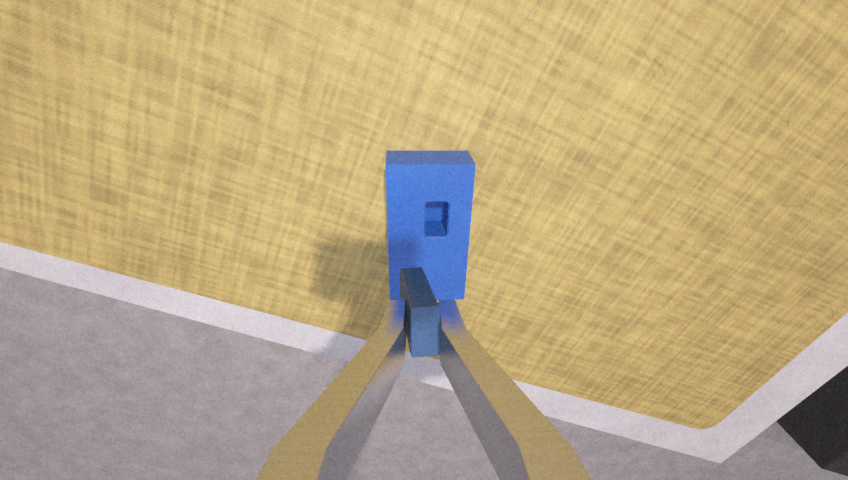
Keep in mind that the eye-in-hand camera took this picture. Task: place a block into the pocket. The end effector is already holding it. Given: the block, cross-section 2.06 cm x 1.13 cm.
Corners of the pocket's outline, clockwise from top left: (426, 202), (448, 202), (446, 237), (425, 237)
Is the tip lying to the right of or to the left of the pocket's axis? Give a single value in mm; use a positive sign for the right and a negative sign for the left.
-17.7
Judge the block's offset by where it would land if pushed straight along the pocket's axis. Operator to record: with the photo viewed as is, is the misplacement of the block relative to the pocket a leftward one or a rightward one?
Leftward
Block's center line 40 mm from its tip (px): (422, 322)
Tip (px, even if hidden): (411, 287)
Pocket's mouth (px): (436, 220)
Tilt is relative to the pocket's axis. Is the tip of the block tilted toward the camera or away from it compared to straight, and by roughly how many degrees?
Away from the camera, 14.5°
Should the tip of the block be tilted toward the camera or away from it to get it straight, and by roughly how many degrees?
Toward the camera, 14.5°
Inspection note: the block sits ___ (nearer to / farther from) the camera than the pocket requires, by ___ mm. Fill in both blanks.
Farther from, 14.6 mm
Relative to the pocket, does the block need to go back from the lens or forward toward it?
Forward toward the lens, 14.6 mm.
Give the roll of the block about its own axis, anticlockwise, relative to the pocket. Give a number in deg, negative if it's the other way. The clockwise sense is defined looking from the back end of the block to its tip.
-0.3
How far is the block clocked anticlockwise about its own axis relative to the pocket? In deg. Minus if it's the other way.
-0.3
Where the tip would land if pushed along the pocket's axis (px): (409, 246)
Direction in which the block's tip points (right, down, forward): [-0.14, -0.24, 0.96]
